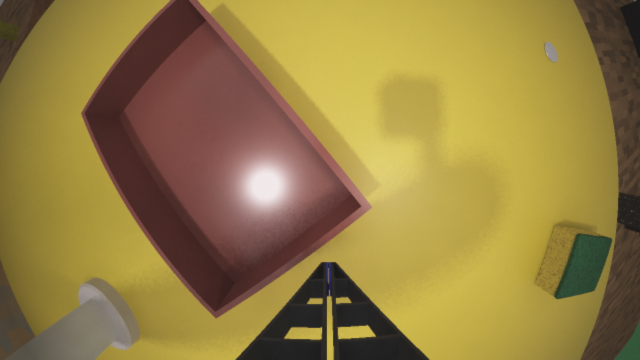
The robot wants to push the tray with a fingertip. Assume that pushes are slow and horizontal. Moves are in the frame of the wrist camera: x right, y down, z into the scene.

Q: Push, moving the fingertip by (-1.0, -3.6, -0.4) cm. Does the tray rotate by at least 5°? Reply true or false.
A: true
